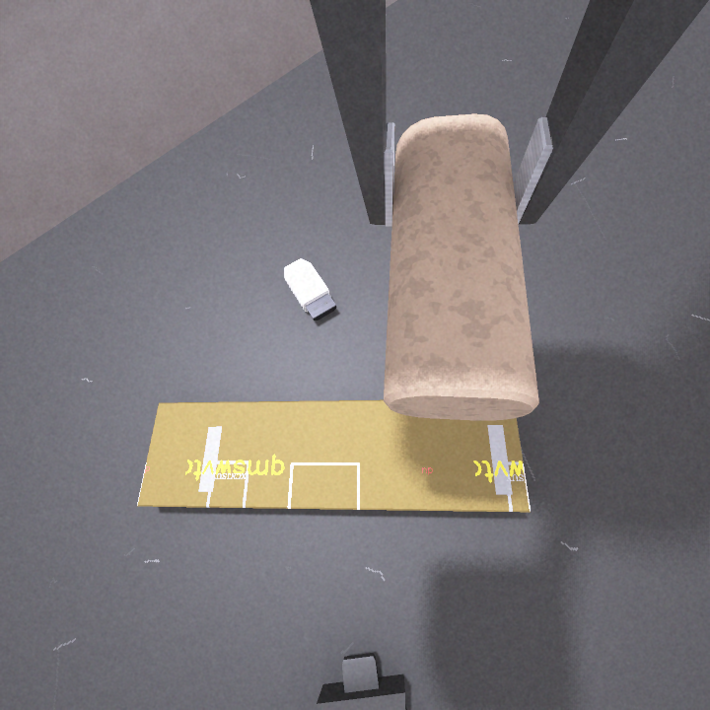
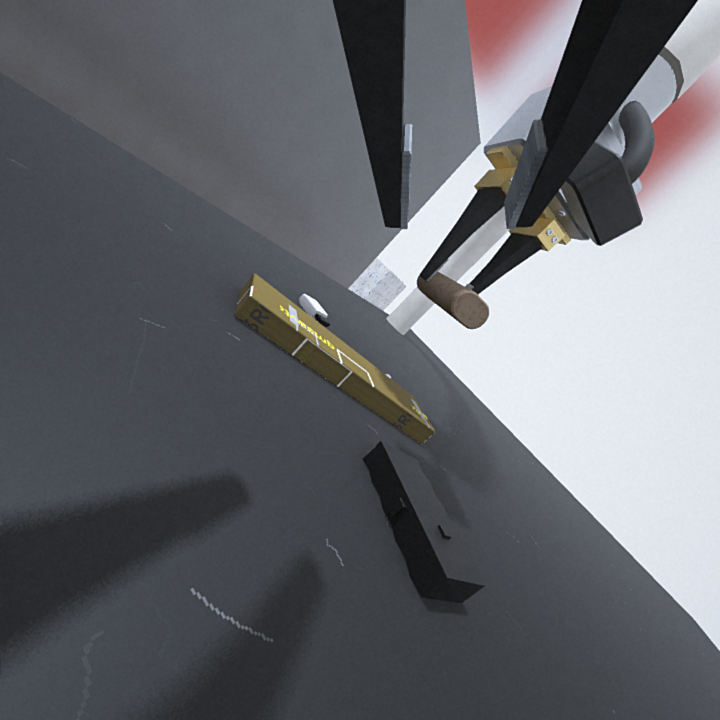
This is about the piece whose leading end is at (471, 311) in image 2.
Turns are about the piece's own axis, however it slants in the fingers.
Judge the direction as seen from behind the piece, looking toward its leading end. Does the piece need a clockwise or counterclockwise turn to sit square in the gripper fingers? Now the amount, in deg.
Counterclockwise, 2°
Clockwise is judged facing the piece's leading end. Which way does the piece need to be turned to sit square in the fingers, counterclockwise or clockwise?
Clockwise
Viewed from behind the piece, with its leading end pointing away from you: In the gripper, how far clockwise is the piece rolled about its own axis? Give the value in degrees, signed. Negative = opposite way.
2
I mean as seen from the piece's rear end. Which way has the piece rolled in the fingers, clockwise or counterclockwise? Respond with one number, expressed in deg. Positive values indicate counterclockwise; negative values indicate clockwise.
-2
